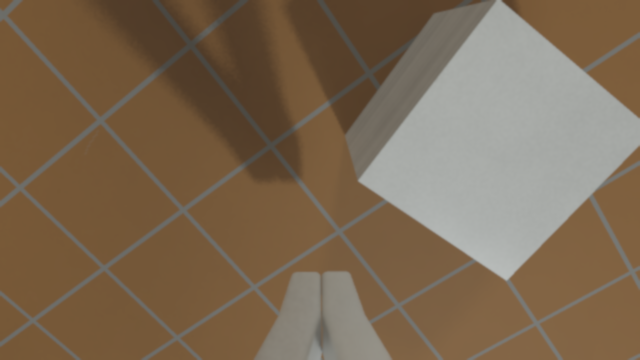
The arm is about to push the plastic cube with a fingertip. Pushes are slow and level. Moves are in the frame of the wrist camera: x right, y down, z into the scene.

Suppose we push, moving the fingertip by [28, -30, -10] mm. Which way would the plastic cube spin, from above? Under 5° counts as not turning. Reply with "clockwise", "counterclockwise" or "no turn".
no turn

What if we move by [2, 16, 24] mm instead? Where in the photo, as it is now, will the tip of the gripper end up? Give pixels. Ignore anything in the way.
[328, 322]

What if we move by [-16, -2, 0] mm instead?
[262, 285]
